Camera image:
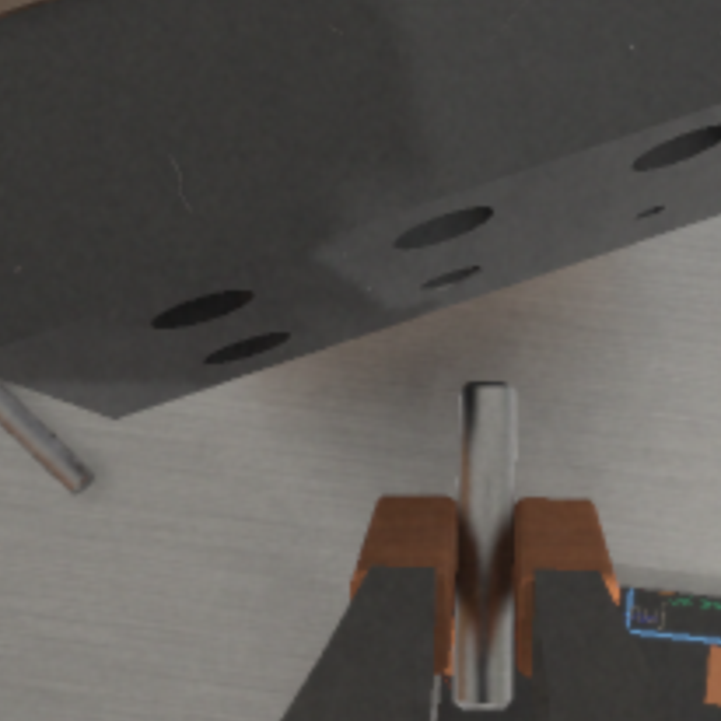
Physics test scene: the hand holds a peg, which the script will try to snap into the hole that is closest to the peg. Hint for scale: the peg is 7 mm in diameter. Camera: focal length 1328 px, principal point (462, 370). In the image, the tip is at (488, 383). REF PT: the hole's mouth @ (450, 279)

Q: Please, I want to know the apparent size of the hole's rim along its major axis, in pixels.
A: 64
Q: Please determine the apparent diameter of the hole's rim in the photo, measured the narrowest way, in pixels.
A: 13
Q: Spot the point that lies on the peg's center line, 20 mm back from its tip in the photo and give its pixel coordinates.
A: (485, 547)
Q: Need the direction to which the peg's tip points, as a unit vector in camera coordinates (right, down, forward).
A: [0.02, -0.99, 0.14]
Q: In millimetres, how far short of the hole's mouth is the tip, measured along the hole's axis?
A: 13.8 mm
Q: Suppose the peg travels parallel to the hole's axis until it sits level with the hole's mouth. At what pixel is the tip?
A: (451, 279)
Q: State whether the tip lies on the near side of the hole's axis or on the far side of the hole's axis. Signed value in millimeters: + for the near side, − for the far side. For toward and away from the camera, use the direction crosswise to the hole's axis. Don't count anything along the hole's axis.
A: -0.3
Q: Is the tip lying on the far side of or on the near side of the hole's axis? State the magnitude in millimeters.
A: 0.3 mm to the far side
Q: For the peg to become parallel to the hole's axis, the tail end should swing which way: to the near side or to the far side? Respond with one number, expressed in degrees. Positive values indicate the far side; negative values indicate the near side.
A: +2
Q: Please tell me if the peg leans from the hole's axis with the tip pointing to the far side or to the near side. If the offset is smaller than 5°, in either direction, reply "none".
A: none
